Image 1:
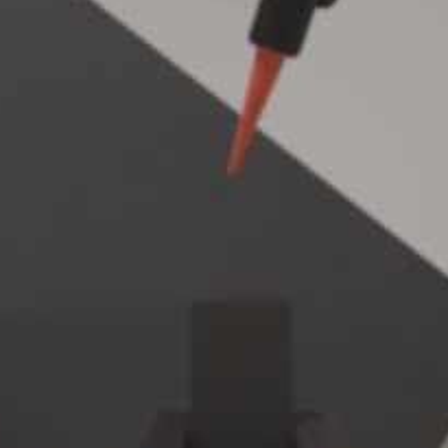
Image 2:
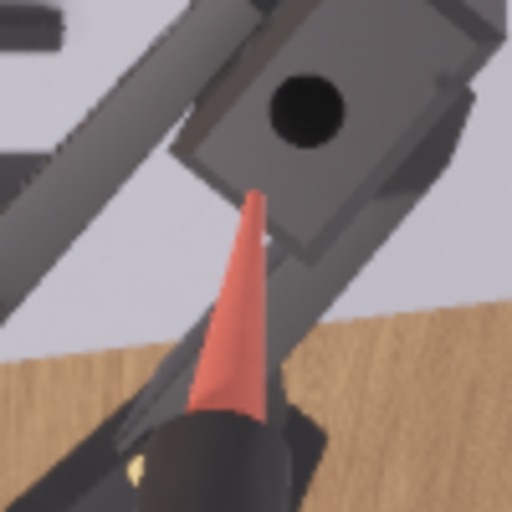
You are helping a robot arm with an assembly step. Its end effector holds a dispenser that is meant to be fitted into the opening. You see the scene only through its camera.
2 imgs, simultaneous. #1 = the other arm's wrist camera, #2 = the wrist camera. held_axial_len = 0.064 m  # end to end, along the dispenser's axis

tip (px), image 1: [231, 174]
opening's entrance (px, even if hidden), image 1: [235, 301]
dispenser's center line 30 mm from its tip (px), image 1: [275, 40]
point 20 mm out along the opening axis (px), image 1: [235, 211]
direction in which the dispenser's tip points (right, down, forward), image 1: [-0.32, 0.93, 0.19]
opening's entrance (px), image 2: [306, 111]
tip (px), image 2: [254, 195]
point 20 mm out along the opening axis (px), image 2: [289, 158]
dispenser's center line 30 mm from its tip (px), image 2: [216, 472]
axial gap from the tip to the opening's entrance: 27.6 mm
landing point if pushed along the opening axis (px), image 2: [283, 125]
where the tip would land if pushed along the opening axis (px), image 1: [230, 299]
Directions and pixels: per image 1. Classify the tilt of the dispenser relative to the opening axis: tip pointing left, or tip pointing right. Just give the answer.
left
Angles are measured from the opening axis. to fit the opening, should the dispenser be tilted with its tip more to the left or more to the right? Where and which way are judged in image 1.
right
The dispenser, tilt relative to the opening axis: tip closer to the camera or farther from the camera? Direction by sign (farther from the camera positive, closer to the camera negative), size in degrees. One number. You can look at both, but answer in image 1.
+25
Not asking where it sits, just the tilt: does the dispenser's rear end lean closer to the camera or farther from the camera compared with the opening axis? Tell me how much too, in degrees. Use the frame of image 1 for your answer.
closer, 25 degrees
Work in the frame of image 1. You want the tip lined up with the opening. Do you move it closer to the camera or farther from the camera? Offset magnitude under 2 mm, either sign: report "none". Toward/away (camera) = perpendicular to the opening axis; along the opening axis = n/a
farther
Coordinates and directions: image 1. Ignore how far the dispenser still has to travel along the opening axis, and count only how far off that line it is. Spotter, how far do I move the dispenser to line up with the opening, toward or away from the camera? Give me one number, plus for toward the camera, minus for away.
-2.7 mm
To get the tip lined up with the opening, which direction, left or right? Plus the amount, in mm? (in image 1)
right, 0.9 mm
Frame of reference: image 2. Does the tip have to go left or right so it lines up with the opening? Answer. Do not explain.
right
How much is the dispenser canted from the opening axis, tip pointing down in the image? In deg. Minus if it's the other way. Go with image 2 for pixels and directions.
-31
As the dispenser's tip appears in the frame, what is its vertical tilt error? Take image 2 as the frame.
Tip tilted up
